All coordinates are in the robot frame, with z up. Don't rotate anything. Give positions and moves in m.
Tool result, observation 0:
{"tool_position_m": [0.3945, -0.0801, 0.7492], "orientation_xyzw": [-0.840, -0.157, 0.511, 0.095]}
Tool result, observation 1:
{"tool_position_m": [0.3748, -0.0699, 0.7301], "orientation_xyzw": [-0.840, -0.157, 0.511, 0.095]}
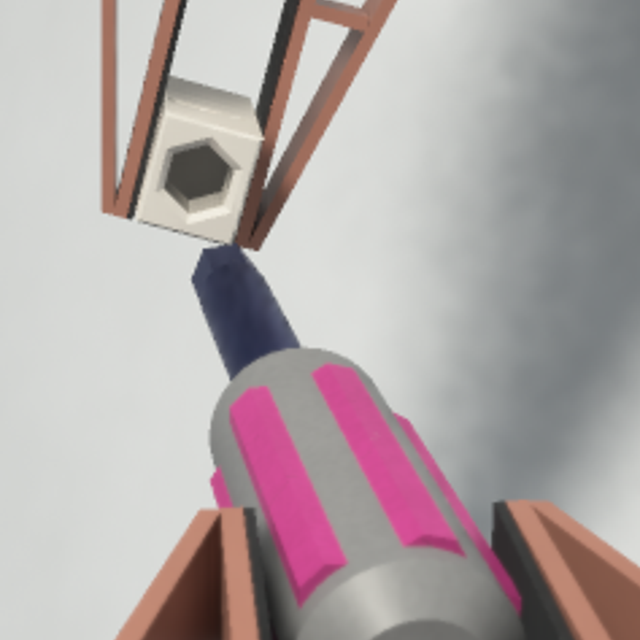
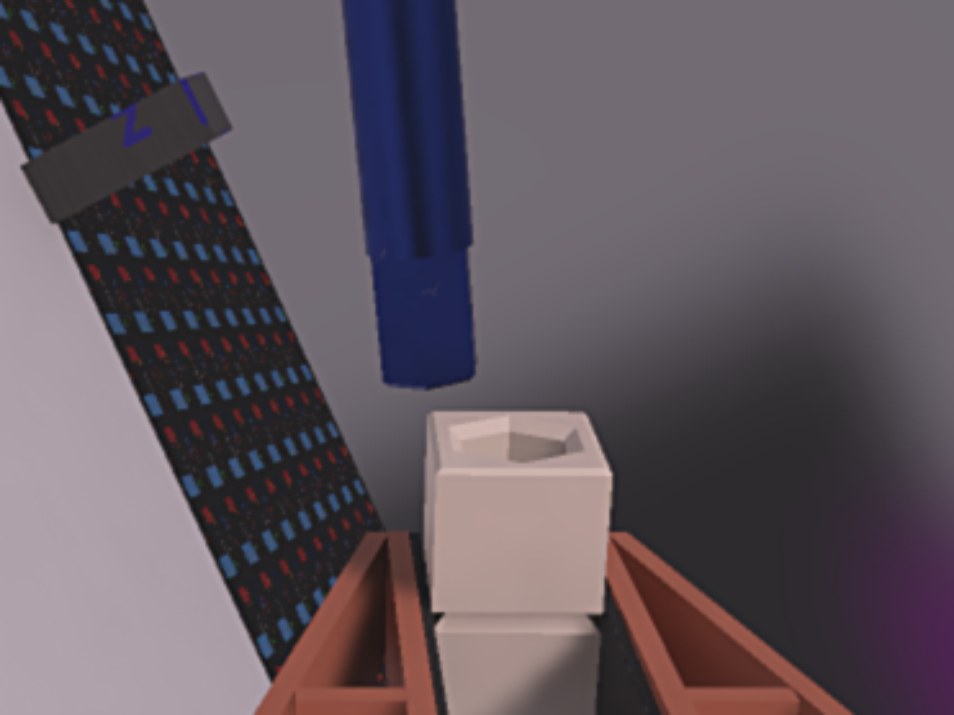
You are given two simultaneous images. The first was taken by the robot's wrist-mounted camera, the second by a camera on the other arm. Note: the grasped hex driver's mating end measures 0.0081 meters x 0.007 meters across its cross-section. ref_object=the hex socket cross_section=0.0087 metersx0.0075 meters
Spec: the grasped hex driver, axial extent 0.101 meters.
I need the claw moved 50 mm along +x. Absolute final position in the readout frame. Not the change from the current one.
[0.4248, -0.0699, 0.7301]

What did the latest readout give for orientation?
[-0.840, -0.157, 0.511, 0.095]

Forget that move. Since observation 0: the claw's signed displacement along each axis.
[-0.0197, 0.0102, -0.0191]
